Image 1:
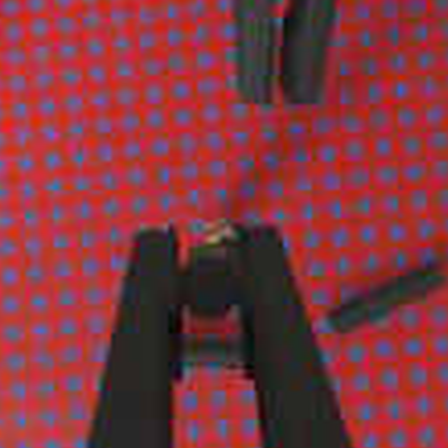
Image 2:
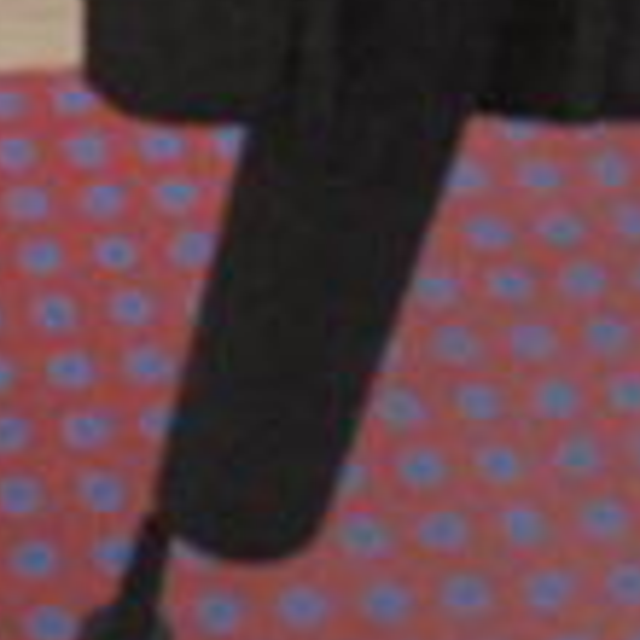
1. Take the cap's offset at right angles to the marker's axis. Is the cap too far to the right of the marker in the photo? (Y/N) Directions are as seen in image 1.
N
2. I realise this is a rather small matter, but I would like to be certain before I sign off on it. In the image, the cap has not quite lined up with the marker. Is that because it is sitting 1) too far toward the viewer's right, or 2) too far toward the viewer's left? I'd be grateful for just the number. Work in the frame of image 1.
2
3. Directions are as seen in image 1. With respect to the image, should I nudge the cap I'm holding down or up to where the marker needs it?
up
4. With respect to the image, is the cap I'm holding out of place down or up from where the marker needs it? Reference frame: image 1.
down
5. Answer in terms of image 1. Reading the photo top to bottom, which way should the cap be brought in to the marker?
Toward the top
